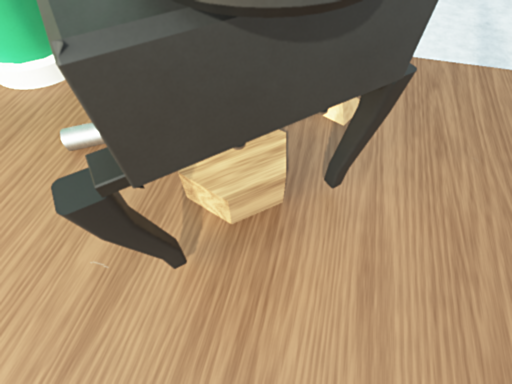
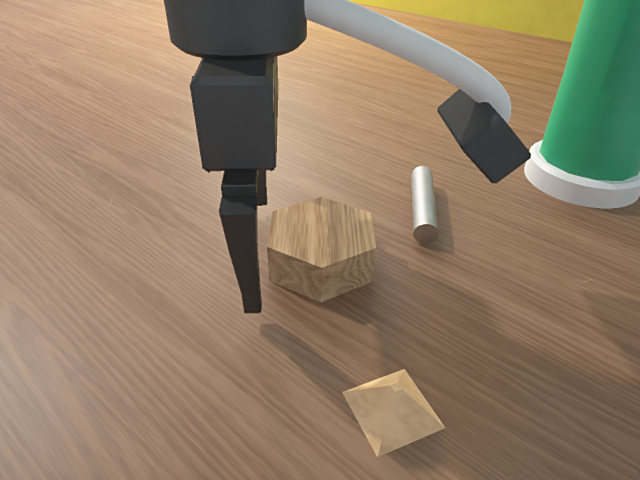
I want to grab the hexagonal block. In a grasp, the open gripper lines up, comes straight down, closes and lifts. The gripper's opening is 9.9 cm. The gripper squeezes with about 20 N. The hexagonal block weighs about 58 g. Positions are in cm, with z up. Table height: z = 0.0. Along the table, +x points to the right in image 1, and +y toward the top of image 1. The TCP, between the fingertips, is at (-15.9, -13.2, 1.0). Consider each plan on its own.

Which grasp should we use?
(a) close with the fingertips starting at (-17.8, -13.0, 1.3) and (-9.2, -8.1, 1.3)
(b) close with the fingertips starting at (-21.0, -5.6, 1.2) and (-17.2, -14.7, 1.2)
(b)
